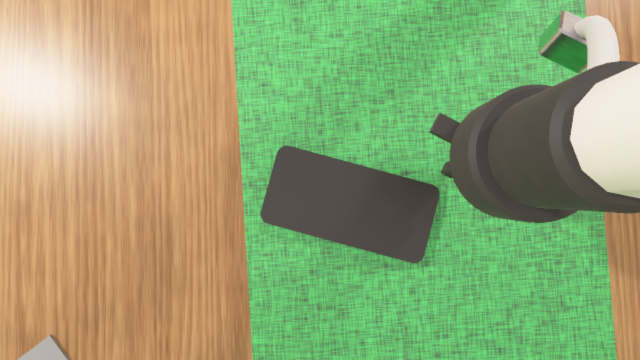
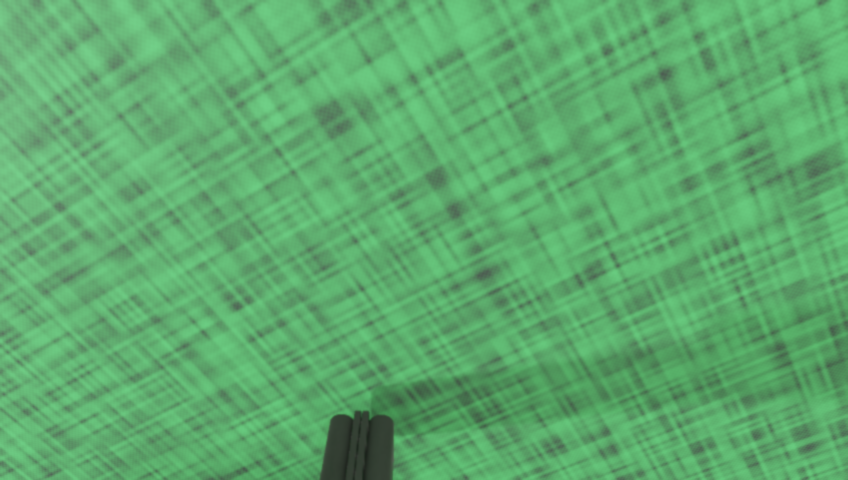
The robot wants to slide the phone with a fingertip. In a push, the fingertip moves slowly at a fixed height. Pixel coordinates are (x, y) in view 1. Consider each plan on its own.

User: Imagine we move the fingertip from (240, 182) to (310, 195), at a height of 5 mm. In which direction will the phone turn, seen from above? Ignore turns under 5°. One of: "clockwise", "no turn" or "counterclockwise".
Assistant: no turn

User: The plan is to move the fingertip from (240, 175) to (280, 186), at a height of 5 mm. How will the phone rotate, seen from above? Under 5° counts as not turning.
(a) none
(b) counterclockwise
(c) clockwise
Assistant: a

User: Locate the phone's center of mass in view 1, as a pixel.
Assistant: (349, 203)
